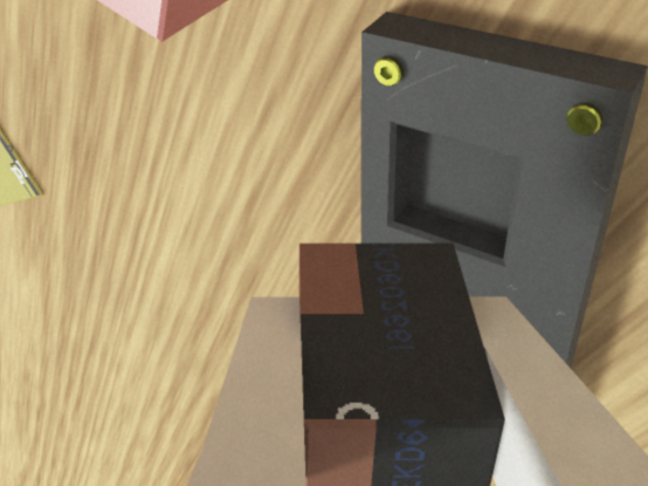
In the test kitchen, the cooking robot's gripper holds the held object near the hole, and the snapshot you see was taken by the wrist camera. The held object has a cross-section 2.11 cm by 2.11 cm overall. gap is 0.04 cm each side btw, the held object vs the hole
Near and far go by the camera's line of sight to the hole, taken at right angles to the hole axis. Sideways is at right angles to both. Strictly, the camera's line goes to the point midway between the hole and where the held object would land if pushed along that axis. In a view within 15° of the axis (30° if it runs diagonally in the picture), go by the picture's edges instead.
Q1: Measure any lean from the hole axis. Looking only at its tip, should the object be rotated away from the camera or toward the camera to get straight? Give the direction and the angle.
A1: Toward the camera, 20°

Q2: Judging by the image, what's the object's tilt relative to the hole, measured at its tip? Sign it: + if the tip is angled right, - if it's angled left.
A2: -27°

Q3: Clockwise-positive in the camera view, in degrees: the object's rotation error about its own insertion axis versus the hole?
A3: 2°

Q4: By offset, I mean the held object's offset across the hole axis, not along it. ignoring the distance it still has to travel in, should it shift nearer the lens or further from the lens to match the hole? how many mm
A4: further from the lens, 4 mm
